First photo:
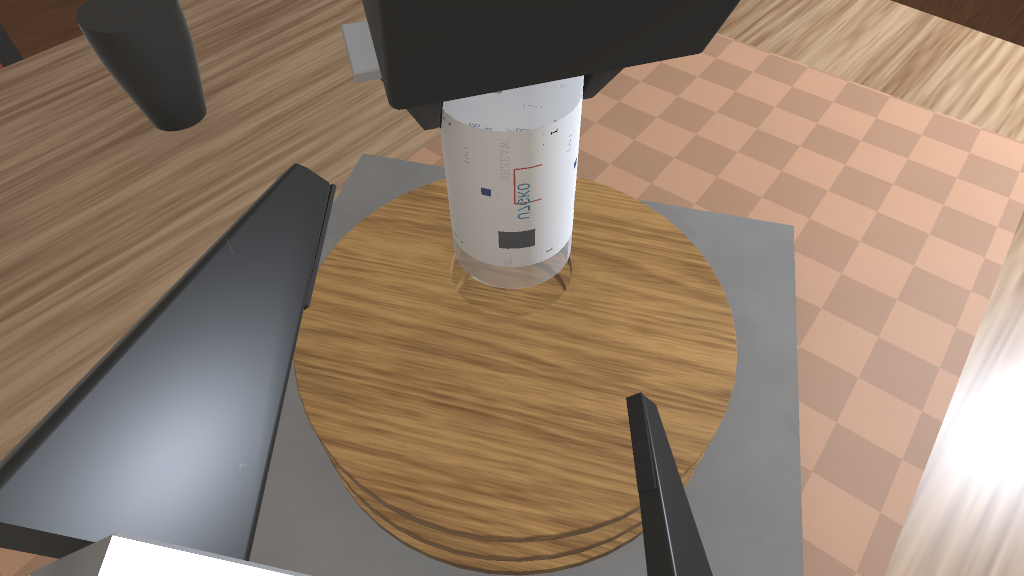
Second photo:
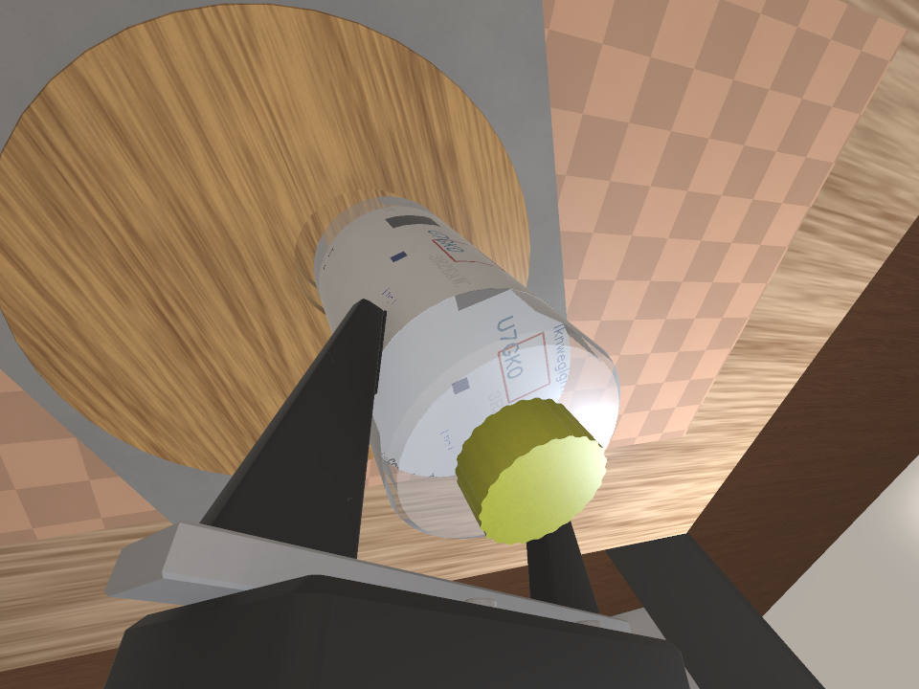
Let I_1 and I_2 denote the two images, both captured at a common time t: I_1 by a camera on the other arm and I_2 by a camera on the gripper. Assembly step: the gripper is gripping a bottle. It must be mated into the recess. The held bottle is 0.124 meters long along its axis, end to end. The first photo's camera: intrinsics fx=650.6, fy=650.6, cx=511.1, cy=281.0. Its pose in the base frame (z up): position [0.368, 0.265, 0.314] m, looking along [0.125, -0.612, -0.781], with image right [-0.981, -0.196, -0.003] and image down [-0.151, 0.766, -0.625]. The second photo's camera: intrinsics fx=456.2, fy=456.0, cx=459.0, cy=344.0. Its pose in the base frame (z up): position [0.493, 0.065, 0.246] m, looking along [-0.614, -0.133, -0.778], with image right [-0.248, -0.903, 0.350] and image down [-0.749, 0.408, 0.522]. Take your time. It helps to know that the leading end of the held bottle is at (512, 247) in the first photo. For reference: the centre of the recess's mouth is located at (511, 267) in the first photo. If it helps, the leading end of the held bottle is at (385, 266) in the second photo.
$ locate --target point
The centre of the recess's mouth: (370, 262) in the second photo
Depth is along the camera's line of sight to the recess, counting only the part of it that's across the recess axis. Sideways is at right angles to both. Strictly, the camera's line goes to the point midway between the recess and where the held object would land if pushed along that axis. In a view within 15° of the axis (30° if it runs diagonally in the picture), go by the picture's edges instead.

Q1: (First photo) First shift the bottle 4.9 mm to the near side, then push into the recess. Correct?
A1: No. Tilt the bottle's rear end 2.3° to the near side, pivoting on its leading end. Then make that move, and guide it straight in.

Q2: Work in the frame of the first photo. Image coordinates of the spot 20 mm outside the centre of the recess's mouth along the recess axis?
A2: (511, 240)

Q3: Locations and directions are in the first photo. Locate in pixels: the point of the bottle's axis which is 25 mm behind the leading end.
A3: (511, 209)

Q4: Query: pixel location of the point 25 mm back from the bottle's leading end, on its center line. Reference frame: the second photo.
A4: (402, 291)

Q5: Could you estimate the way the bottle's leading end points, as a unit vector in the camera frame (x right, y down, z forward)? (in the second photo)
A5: [-0.38, -0.49, 0.78]

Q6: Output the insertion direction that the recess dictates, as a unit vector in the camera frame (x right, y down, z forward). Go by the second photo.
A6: [-0.35, -0.52, 0.78]

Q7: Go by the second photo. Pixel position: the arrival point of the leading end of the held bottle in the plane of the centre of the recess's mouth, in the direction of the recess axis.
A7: (380, 257)

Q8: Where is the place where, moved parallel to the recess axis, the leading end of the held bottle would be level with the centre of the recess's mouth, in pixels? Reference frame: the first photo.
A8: (512, 259)
